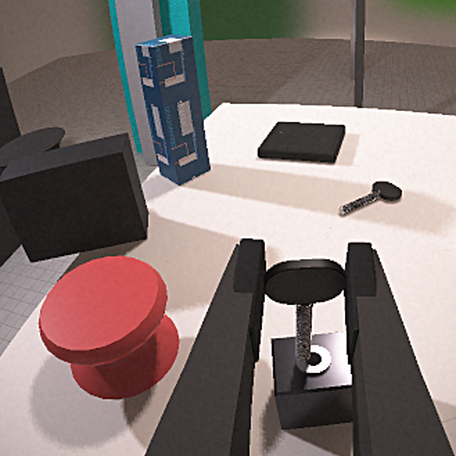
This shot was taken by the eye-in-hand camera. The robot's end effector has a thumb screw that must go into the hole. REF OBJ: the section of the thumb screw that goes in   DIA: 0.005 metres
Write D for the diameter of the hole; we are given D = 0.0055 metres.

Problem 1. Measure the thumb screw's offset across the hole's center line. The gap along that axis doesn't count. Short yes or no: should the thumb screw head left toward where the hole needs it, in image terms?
No
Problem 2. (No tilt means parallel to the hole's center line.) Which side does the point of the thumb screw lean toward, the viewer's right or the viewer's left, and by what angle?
The viewer's left, 3°
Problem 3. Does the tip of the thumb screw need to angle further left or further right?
Further right
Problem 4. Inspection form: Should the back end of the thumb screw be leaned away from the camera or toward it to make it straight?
The back end should be leaned 7° away from the camera.
